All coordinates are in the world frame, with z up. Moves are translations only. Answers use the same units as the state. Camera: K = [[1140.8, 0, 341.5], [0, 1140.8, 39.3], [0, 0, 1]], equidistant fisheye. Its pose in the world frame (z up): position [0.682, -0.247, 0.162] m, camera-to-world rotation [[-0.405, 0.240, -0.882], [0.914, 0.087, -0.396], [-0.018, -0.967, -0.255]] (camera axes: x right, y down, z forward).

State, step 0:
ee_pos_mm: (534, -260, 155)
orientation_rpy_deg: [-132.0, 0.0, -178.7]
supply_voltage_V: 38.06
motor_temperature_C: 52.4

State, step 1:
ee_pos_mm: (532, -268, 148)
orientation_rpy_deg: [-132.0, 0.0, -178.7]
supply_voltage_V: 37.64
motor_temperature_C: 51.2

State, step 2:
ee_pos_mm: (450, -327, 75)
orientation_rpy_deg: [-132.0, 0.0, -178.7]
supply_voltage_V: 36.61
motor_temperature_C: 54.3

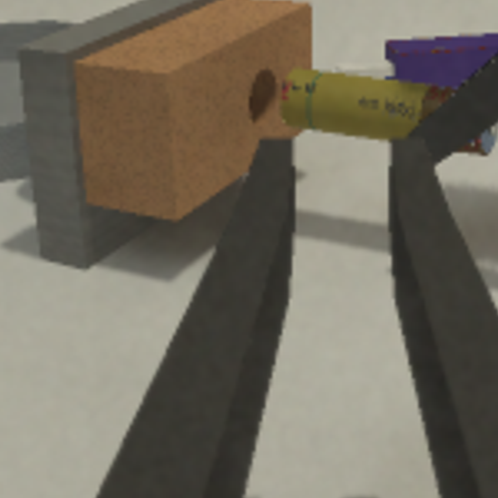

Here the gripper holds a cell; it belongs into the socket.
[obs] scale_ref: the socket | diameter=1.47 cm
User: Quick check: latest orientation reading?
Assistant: [-132.0, 0.0, -178.7]
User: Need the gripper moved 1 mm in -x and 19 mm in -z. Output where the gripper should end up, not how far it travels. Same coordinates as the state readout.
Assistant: (449, -327, 56)
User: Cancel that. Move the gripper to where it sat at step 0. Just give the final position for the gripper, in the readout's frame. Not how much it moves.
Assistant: (534, -260, 155)
